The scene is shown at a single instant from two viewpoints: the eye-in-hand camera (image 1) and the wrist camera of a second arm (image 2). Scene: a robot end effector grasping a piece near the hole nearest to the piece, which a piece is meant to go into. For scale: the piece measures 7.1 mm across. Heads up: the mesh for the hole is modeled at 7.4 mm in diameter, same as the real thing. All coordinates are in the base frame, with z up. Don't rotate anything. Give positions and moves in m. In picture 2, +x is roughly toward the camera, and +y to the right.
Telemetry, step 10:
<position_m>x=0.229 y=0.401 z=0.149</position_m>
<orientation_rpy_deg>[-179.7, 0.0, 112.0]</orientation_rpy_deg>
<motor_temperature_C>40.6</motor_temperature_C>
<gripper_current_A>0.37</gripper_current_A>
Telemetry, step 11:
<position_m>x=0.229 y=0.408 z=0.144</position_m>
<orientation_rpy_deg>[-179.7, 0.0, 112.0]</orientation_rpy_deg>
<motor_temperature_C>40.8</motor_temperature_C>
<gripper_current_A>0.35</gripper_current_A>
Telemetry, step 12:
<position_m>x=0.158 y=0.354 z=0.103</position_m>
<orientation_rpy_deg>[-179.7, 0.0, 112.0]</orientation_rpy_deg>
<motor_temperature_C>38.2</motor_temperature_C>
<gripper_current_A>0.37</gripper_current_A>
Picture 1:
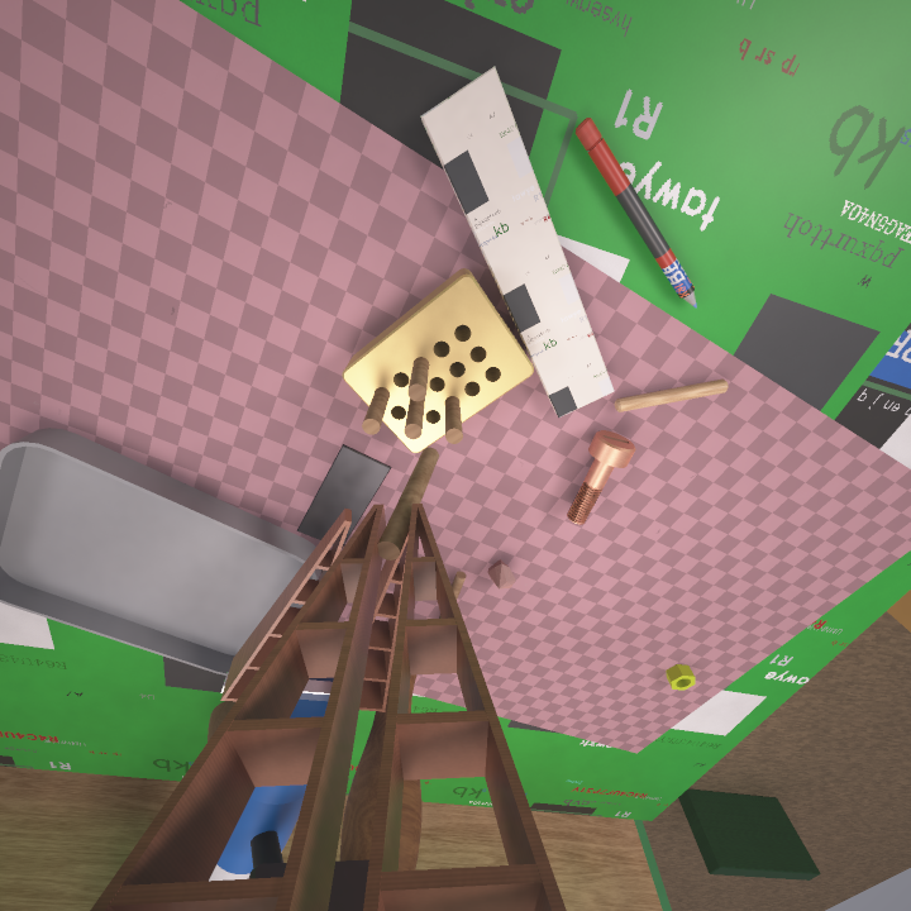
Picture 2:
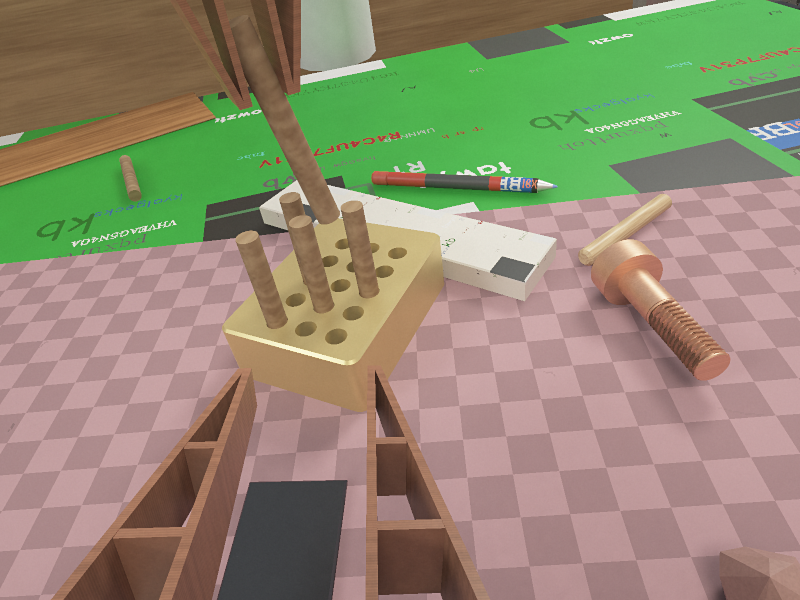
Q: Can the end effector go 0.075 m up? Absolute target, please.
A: x=0.158 y=0.354 z=0.178
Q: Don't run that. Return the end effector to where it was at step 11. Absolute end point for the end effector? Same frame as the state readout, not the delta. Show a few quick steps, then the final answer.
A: Now at x=0.158 y=0.354 z=0.103
Move by x=0.071 y=0.054 z=0.041
x: 0.158 + 0.071 = 0.229
y: 0.354 + 0.054 = 0.408
z: 0.103 + 0.041 = 0.144
=> x=0.229 y=0.408 z=0.144
